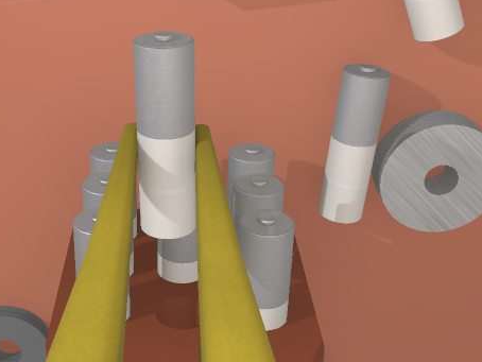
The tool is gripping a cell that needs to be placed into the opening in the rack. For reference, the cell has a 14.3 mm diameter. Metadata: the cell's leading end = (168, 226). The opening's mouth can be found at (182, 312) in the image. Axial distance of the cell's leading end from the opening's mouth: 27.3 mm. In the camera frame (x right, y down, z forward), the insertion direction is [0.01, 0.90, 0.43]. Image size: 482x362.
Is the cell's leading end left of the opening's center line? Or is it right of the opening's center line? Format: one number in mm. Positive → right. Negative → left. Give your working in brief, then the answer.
Leading end at (168, 226), opening at (182, 312)
Gap along the axis ≈ 27.3 mm
Pushed straight in, it lands at (167, 312)
Its miss has a component of 14.1 px left
Scale that way ≈ 3.64 px/mm
Offset = 14.1 / 3.64 = 3.9 mm
Answer: -3.9

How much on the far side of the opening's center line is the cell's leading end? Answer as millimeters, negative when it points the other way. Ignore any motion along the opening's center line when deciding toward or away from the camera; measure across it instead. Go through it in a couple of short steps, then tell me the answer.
Leading end at (168, 226), opening at (182, 312)
Gap along the axis ≈ 27.3 mm
Pushed straight in, it lands at (167, 312)
Its miss has a component of 0.3 px away from the camera
Scale that way ≈ 2.21 px/mm
Offset = 0.3 / 2.21 = 0.1 mm
Answer: 0.1

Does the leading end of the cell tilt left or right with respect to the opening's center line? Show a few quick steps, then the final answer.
Leading end at (168, 226)
50 mm back along its center line: (163, 39)
If it were straight, that would be at (169, 39)
The difference has a component of 5.7 px left
At about 4.31 px/mm, that's 5.7 / 4.31 = 1.3 mm
Its rear end leans asin(1.3 / 50) = 1° that way, so its leading end points right
Answer: Right

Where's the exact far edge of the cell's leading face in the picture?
(168, 212)

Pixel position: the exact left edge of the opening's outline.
(155, 312)

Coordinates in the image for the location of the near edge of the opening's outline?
(182, 329)

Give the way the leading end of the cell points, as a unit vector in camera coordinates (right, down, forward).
[0.03, 0.90, 0.43]

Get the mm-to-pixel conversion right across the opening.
3.6

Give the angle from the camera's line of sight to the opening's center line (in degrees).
53
